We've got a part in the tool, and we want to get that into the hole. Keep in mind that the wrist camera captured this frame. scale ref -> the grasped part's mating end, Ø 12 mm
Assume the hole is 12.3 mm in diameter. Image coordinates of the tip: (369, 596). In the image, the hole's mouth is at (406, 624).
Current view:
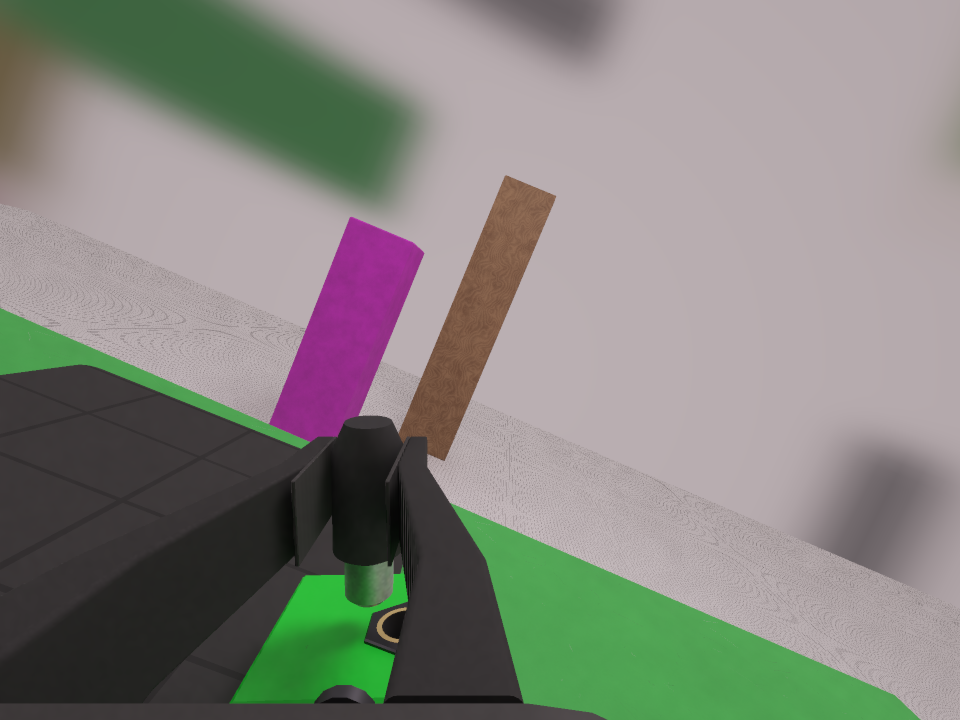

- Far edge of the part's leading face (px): (369, 587)
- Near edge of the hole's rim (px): (407, 639)
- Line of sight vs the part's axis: 56°
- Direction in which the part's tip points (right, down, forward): [-0.03, 0.99, 0.17]
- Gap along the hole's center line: 0.007 m
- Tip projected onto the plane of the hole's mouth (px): (369, 622)
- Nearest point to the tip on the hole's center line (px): (406, 598)
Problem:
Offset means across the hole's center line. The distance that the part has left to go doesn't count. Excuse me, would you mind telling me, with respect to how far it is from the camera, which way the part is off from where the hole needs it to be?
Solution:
Too far from the camera
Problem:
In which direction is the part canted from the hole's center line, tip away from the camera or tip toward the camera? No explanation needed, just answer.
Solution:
Away
